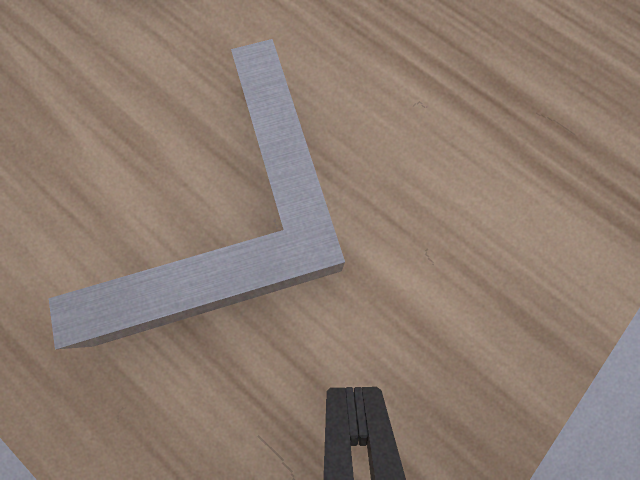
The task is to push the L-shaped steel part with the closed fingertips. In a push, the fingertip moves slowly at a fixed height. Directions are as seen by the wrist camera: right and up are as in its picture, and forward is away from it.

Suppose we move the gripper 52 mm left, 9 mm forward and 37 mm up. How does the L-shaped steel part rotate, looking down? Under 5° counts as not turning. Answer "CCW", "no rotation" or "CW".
CW
